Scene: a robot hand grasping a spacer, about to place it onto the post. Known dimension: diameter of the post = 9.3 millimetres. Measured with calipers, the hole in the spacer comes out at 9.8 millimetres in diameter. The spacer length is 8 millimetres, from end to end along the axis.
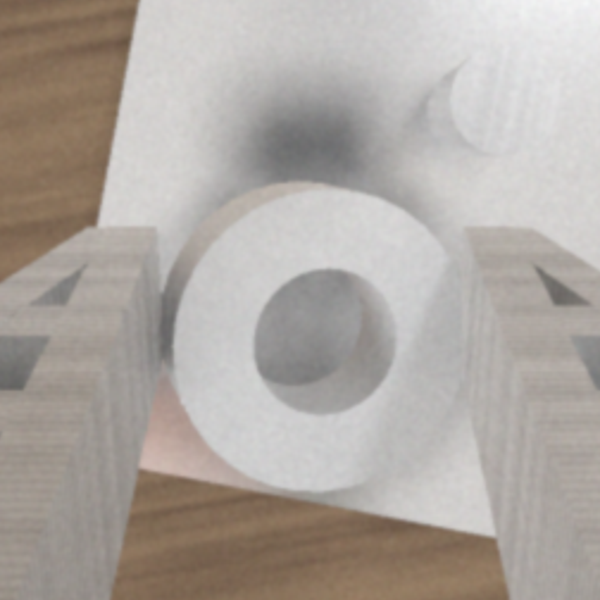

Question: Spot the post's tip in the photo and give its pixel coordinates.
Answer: (505, 100)

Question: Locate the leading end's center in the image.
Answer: (297, 319)

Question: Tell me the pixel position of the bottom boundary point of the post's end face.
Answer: (505, 155)

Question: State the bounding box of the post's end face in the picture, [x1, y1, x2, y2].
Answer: [450, 44, 560, 155]

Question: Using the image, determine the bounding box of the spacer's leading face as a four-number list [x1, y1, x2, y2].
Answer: [158, 182, 426, 454]

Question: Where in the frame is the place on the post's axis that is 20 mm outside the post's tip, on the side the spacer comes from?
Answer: (561, 80)

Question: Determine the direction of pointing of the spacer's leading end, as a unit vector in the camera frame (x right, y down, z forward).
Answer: [-0.25, -0.10, 0.96]

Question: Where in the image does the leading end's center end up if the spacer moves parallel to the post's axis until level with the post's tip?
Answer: (298, 299)

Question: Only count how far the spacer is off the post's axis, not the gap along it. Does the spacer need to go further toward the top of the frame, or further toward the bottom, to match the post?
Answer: Further toward the top

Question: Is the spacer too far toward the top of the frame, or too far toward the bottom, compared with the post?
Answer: Too far toward the bottom

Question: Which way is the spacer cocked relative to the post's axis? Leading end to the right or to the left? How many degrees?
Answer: Left, 15°

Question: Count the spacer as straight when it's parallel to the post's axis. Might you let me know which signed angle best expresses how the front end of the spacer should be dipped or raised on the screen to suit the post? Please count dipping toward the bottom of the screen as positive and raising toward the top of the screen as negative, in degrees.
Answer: +3°

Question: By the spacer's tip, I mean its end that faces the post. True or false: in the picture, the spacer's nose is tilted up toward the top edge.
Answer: True
